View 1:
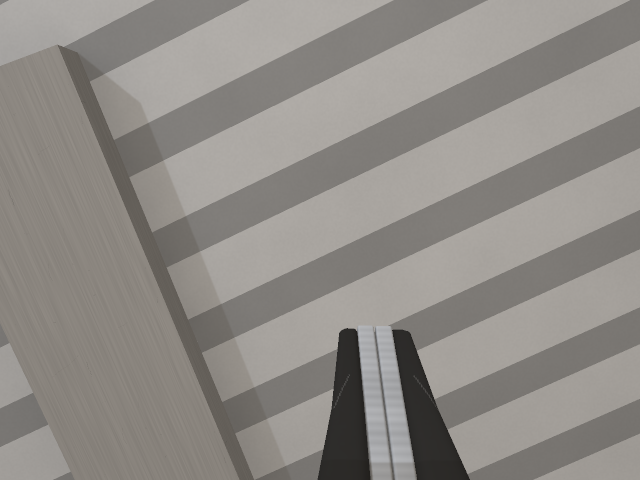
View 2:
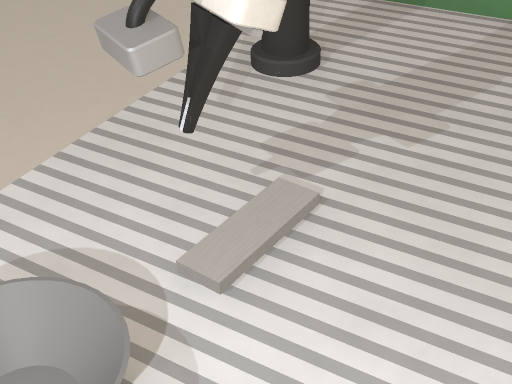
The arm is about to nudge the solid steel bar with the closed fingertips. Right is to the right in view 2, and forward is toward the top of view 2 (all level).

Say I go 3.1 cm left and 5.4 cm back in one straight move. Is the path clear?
Yes
